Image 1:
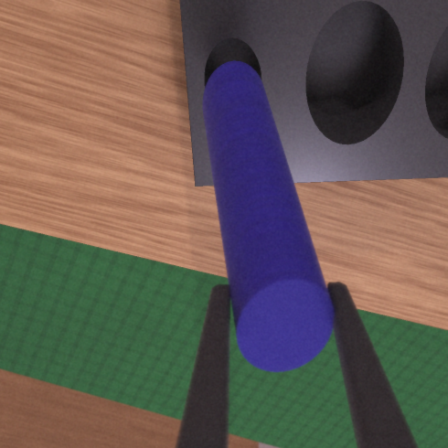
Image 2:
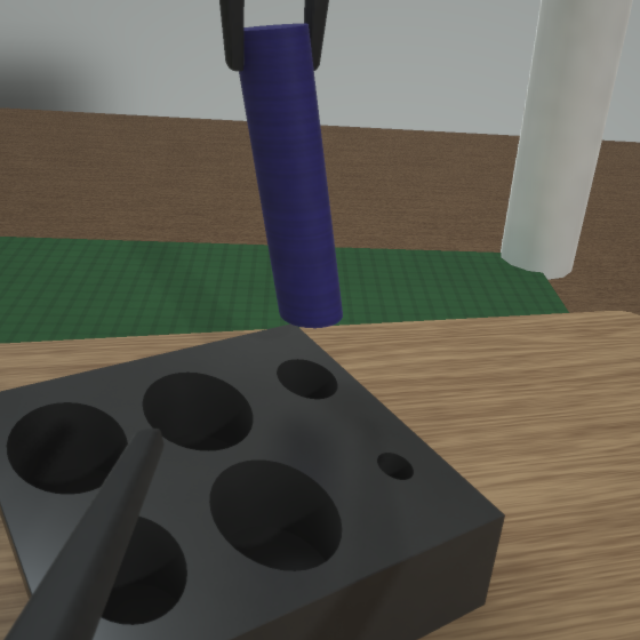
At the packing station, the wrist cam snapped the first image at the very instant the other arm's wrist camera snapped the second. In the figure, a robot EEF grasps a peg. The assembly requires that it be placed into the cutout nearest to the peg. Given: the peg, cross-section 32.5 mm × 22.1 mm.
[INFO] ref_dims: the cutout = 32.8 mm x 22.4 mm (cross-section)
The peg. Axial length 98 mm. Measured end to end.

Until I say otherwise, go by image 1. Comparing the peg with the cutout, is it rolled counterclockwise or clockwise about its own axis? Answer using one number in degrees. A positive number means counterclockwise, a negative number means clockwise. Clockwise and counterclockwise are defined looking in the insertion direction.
0
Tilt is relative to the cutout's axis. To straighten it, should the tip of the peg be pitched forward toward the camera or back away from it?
The tip should be pitched back away from the camera.
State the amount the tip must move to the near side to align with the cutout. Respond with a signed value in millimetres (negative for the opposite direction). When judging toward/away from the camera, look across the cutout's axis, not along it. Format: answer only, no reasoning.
-2.2
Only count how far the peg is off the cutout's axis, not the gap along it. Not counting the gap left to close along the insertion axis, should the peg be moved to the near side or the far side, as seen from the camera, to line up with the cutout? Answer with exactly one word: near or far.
far
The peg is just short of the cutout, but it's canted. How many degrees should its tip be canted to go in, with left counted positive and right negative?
-5°
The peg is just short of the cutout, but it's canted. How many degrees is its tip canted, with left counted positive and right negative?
+5°
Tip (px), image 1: [234, 106]
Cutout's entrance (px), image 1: [233, 82]
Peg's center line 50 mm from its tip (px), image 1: [255, 196]
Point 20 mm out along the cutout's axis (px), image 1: [234, 100]
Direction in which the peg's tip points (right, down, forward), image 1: [-0.13, -0.71, 0.69]
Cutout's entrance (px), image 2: [306, 378]
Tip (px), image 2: [310, 313]
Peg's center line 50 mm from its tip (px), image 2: [291, 182]
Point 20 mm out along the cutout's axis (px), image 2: [307, 336]
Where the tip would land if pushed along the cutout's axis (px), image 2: [309, 380]
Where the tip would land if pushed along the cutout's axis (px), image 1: [232, 76]
